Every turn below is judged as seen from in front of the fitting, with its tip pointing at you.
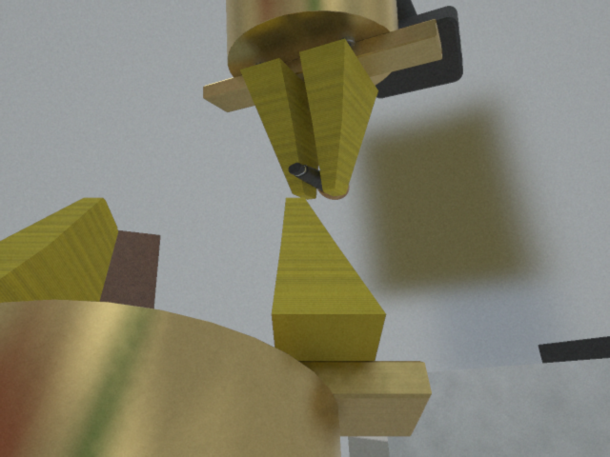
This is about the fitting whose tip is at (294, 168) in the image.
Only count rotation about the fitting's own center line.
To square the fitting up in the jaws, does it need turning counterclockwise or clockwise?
Clockwise
